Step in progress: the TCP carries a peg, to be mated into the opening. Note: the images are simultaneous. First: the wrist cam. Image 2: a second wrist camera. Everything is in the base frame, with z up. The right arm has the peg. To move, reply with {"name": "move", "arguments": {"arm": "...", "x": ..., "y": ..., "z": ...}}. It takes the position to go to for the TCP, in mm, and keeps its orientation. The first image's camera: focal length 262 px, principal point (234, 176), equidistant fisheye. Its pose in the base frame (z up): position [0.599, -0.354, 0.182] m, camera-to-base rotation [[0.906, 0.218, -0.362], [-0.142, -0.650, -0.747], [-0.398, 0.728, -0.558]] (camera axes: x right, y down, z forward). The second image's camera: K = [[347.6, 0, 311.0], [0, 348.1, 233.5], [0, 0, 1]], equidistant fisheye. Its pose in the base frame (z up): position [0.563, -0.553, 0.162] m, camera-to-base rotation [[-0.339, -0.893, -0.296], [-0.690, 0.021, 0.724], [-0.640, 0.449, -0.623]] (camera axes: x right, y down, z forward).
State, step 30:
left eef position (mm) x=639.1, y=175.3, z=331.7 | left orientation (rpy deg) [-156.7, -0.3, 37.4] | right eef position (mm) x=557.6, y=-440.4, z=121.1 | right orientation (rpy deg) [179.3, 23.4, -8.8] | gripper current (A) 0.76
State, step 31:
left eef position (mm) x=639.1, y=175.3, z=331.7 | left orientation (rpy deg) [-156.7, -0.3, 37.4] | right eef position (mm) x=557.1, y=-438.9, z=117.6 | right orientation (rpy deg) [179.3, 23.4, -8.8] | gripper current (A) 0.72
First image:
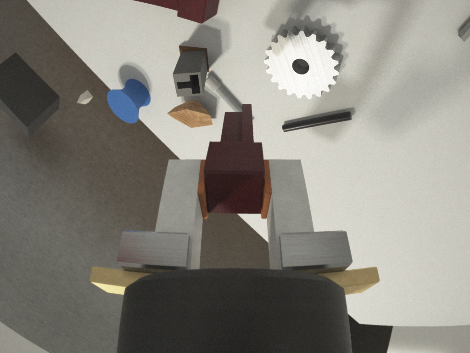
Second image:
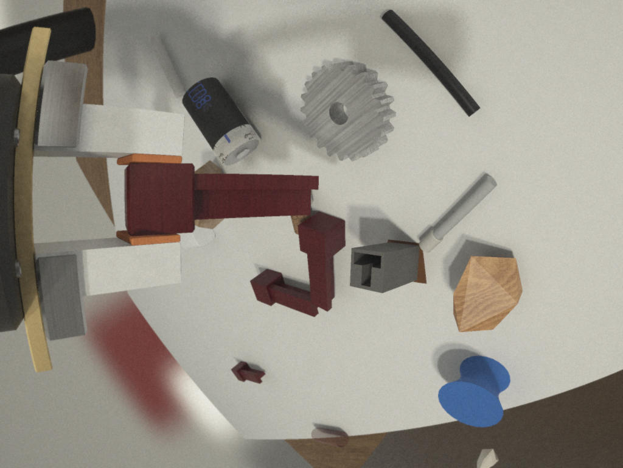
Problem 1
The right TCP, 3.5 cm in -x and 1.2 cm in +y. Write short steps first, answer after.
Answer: Now at x=557.1, y=-438.9, z=117.6
Move by x=-35.0, y=12.0, z=0.0
x: 557.1 - 35.0 = 522.1
y: -438.9 + 12.0 = -426.9
z: 117.6 + 0.0 = 117.6
Answer: {"name": "move", "arguments": {"arm": "right", "x": 522.1, "y": -426.9, "z": 117.6}}
